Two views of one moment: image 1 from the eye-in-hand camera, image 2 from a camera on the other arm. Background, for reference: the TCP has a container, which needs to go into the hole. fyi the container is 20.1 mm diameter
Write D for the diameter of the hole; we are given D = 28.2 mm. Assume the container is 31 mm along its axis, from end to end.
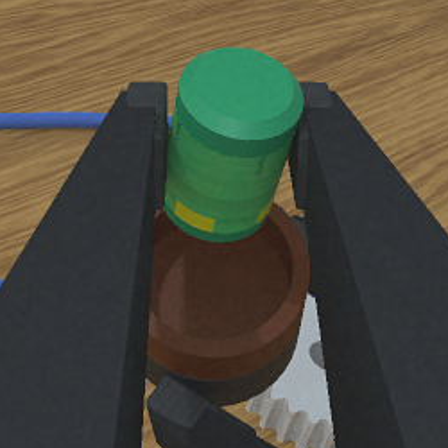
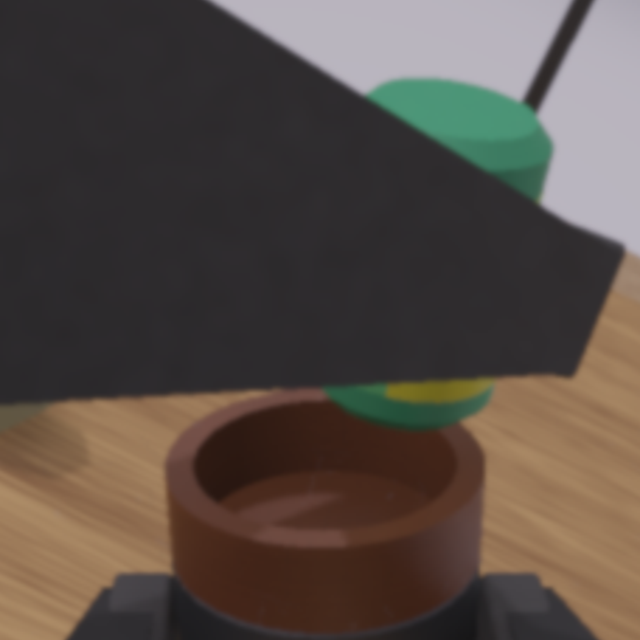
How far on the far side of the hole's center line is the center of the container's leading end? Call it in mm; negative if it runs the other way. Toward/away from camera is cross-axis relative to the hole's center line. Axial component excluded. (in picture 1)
9.6
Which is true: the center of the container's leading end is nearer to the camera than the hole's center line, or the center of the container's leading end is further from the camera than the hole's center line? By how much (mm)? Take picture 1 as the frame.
further, 9.6 mm
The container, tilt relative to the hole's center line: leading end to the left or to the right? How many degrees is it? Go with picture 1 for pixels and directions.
left, 7.8 degrees
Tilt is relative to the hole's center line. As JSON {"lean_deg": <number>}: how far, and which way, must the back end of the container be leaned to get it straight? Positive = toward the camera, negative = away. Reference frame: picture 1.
{"lean_deg": 6.1}
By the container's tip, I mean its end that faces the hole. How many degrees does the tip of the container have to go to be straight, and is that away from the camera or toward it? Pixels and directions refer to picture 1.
6.1°, away from the camera
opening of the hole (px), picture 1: (213, 263)
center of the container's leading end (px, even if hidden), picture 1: (213, 201)
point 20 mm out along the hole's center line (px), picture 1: (215, 205)
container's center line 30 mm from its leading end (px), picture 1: (242, 87)
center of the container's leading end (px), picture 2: (396, 390)
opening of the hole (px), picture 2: (324, 460)
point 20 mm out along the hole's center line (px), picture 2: (322, 283)
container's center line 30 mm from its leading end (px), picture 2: (453, 119)
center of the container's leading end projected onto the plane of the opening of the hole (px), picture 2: (395, 433)
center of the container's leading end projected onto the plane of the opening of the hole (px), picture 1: (213, 216)
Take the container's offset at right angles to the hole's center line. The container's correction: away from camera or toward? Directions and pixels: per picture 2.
Toward the camera.
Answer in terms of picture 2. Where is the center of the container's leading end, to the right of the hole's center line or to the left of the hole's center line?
right
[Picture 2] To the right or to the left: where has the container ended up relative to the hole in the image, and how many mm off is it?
To the right, 7.6 mm
